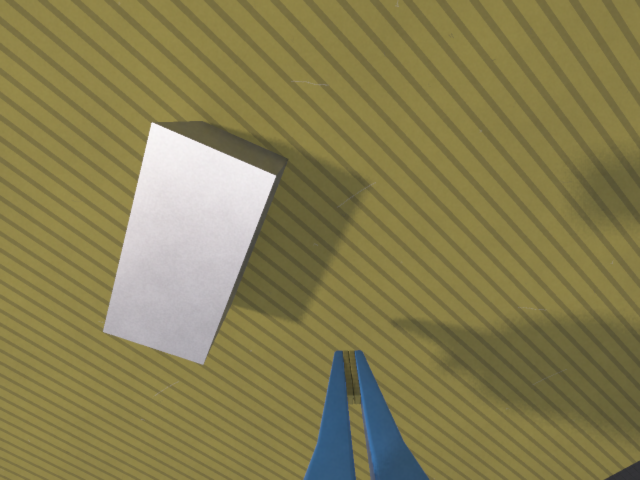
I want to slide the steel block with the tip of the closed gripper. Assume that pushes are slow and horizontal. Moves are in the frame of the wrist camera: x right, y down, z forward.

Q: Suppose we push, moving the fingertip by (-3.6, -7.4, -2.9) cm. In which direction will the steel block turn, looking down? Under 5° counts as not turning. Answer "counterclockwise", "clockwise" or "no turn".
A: counterclockwise
